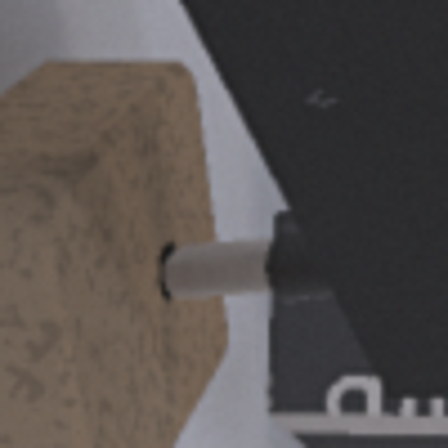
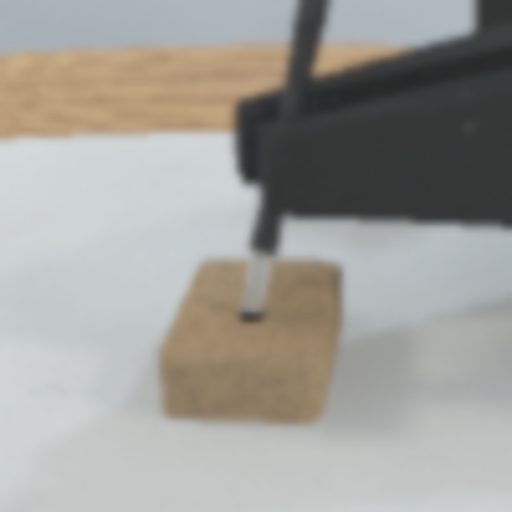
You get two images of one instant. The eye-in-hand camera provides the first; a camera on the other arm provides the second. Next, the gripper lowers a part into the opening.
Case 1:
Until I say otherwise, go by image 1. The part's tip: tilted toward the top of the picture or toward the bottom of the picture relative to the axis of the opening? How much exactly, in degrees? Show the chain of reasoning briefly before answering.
Tip at (181, 271)
10 mm back along its center line: (292, 263)
If it were straight, that would be at (310, 272)
The difference has a component of 9.1 px toward the top of the picture
At about 13.52 px/mm, that's 9.1 / 13.52 = 0.7 mm
Its tail end leans asin(0.7 / 10) = 4° that way, so its tip points toward the bottom of the picture
Answer: down, 4 degrees
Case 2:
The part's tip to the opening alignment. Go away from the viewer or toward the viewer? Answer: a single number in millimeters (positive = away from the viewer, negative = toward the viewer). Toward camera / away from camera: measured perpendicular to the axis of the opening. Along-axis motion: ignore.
0.0
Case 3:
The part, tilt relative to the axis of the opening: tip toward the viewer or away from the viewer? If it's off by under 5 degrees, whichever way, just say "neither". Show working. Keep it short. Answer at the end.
If it were straight, the part would be seen about 74° from end-on
It's seen about 54° from end-on
Its tail end leans 74 - 54 = 20° toward the viewer, so its tip points away from the viewer
Answer: away
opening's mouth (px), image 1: (169, 271)
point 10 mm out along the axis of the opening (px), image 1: (298, 272)
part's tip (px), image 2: (251, 309)
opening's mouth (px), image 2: (252, 315)
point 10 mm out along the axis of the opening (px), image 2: (249, 259)
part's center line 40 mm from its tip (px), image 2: (300, 68)
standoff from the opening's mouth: 1.0 mm
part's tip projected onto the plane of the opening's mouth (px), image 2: (251, 315)
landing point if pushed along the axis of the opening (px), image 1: (169, 271)
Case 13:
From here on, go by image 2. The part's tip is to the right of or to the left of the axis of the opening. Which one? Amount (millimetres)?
0.0 mm
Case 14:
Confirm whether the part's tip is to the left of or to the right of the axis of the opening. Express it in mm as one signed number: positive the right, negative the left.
0.0
